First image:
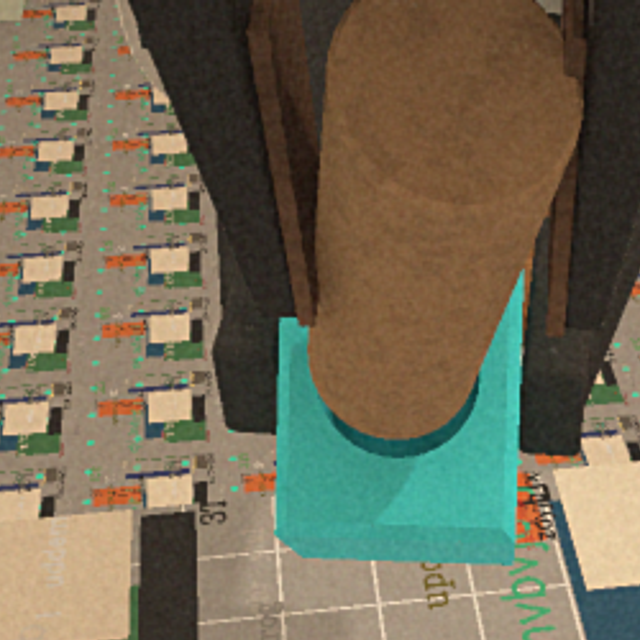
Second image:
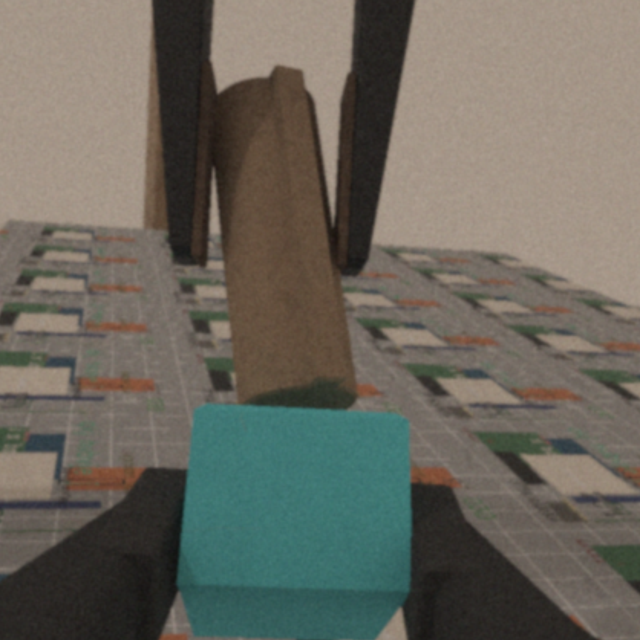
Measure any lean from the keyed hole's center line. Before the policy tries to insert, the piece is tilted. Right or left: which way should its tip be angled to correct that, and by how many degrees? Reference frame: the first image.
Right, 9.4 degrees

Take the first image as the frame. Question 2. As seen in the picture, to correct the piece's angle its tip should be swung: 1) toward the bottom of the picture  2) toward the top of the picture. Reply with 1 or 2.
2

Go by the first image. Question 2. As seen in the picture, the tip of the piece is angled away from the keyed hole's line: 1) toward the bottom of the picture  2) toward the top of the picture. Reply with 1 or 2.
1

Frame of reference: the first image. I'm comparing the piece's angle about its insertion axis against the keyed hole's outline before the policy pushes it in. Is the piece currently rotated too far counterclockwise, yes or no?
Yes.

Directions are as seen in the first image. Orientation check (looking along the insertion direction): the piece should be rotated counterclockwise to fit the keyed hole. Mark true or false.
False
